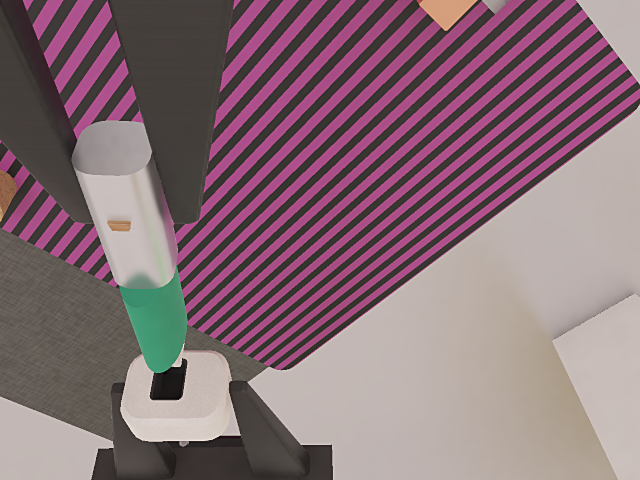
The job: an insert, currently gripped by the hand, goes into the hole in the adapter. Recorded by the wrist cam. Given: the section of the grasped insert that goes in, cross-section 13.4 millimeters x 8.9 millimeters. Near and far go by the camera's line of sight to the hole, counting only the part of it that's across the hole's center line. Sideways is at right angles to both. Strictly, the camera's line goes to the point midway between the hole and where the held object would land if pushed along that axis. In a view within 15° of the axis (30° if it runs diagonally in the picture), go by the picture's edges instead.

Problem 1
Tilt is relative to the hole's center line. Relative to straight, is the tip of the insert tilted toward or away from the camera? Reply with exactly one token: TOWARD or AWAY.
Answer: AWAY
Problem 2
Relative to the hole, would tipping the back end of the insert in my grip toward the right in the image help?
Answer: No
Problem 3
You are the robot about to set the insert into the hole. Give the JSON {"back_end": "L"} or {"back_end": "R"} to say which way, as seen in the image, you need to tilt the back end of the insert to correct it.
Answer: {"back_end": "L"}
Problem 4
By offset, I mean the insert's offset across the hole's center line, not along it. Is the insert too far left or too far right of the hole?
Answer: right
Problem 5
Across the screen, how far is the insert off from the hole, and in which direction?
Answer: 4.0 mm to the right
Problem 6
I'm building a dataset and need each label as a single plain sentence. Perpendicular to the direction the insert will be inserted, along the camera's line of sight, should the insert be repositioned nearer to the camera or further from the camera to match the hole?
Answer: It should be repositioned further from the camera.
